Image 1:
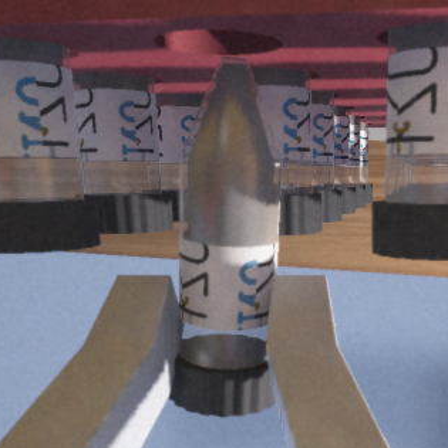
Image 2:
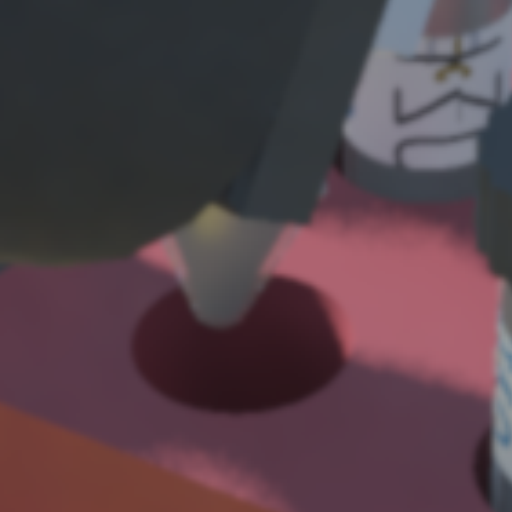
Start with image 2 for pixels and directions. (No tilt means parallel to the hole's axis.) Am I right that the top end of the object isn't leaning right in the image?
No
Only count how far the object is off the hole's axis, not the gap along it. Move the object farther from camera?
No
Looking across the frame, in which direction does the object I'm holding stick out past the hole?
To the left.
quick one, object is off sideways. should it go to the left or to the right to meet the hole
to the right
